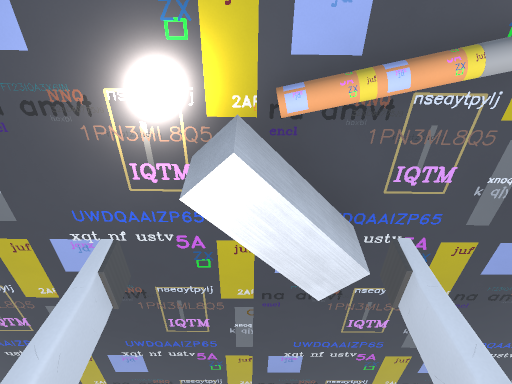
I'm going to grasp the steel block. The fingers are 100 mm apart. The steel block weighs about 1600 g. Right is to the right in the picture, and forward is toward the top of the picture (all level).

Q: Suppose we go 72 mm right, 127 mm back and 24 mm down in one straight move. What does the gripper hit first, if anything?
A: Nothing
